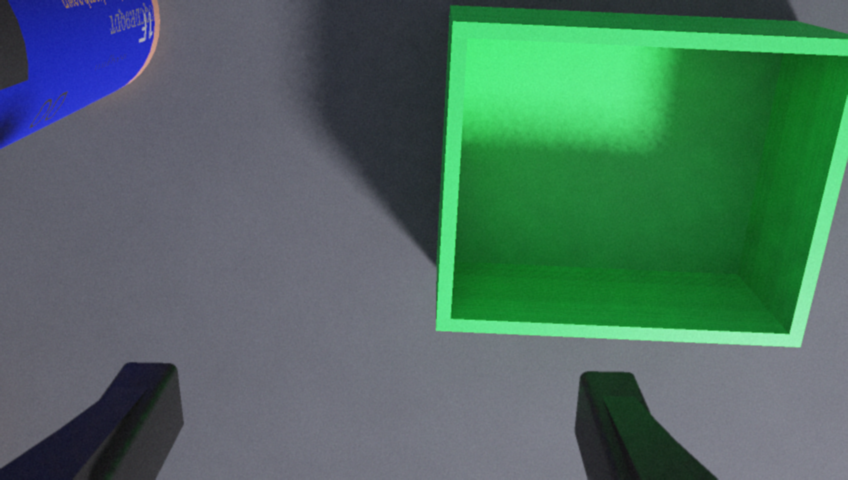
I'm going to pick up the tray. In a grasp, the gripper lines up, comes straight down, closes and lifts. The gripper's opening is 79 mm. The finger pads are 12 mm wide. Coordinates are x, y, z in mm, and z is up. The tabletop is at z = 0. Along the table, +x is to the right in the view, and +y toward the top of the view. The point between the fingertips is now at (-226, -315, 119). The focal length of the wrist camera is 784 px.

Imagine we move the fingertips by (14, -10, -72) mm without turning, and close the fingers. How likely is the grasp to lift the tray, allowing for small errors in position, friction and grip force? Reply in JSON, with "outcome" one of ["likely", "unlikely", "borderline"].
{"outcome": "borderline"}

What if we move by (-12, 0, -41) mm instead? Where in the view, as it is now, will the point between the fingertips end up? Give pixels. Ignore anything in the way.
(342, 306)

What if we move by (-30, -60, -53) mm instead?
(291, 473)

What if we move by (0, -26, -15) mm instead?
(387, 460)

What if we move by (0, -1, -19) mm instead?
(384, 357)

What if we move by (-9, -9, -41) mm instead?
(356, 338)
